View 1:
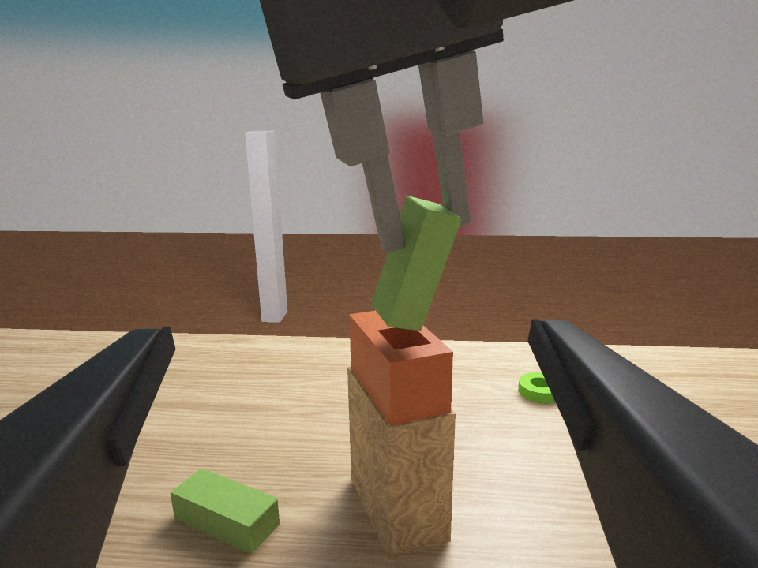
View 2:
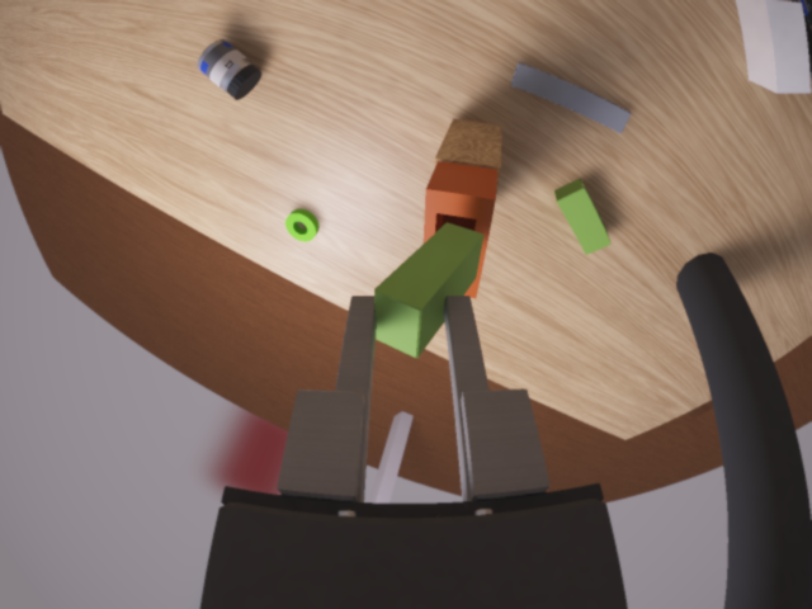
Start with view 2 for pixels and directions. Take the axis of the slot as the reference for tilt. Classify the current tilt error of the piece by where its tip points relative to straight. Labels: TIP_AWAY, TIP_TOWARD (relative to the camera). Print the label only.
TIP_AWAY
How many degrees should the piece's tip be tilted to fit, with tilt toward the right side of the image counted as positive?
-17°
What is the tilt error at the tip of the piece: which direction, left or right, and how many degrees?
Right, 17°
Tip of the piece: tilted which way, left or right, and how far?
17° to the right
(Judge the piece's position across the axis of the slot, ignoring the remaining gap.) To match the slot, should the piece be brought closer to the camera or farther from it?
Farther
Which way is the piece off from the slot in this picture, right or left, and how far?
Right, 6.3 mm
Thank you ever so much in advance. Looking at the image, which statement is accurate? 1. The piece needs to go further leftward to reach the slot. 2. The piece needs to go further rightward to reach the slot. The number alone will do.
1
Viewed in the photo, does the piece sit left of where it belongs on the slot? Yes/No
No
